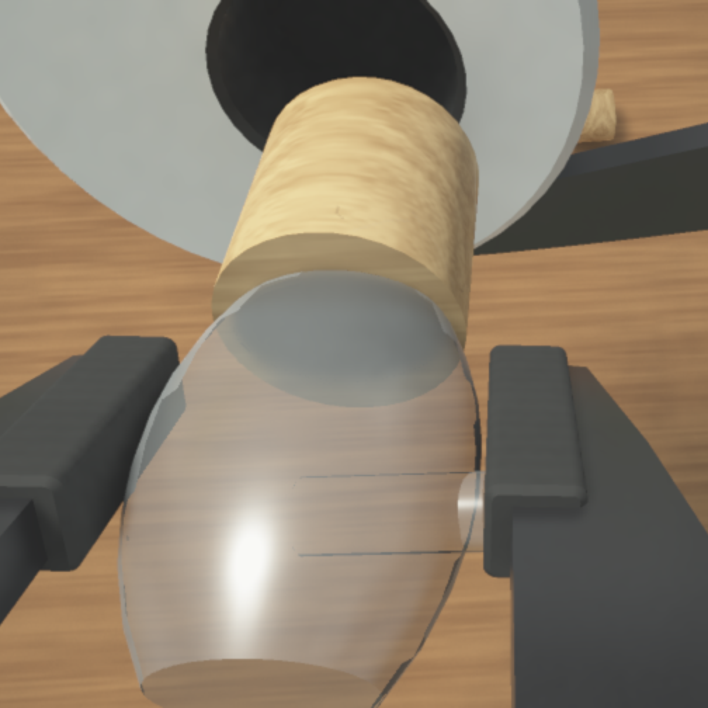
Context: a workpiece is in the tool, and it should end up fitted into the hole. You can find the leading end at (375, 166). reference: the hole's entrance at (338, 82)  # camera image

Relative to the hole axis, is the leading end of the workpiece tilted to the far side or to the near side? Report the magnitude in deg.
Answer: 1.2° to the far side
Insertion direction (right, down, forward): [-0.01, -0.76, 0.65]
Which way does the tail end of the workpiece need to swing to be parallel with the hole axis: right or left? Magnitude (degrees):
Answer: 1.5° right
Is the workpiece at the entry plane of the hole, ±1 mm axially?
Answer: No
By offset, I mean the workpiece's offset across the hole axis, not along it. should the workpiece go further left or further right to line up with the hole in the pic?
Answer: further left
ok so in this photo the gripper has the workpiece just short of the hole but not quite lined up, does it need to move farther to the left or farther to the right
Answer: farther to the left
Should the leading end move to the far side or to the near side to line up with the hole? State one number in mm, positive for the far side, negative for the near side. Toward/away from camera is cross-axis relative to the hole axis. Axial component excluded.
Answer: -4
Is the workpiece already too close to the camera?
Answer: No
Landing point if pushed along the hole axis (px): (382, 129)
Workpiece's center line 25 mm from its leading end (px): (338, 338)
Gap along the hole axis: 7 mm
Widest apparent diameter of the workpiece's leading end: 202 px
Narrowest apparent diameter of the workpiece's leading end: 160 px
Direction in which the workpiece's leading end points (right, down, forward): [0.01, -0.74, 0.67]
